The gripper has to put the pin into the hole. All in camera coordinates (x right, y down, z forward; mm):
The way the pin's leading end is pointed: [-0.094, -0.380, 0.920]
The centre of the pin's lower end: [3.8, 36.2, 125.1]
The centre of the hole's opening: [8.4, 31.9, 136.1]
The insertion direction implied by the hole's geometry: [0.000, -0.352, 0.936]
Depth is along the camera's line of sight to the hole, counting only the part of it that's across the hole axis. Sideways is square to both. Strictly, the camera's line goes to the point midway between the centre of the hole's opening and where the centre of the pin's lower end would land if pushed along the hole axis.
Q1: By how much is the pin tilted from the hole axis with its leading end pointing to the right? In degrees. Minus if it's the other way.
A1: -5.3
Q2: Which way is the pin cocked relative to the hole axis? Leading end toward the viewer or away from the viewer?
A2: Toward
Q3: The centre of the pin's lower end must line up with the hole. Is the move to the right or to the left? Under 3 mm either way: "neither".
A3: Right
